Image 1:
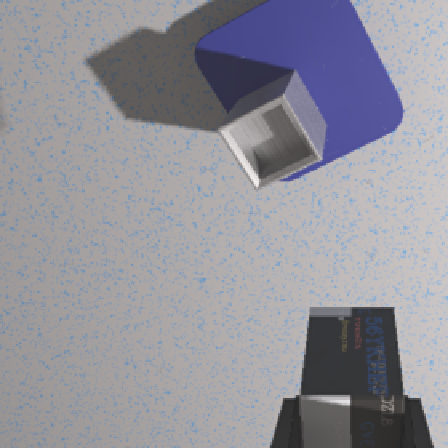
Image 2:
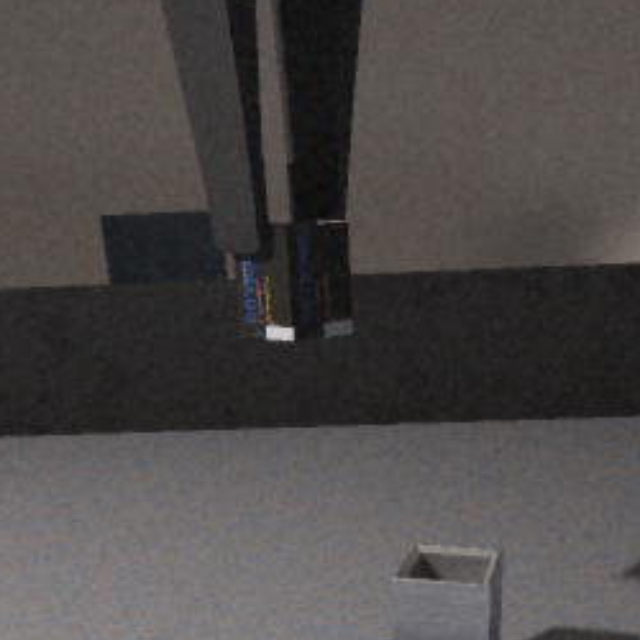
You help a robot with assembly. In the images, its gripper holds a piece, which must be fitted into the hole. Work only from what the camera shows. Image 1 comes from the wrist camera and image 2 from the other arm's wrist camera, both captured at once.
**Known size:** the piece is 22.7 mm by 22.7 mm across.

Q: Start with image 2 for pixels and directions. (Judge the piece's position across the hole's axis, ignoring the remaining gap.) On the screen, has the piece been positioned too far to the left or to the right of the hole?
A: It has been positioned too far to the left.
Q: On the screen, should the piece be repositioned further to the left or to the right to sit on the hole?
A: It should be repositioned further to the right.
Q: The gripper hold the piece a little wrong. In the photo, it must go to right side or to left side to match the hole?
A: Right side
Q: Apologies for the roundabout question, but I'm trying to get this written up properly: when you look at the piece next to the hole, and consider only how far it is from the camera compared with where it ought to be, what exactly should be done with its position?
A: Move it farther from the camera
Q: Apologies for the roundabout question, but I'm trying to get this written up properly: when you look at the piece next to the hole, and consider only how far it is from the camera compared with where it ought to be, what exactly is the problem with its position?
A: It's too close to the camera
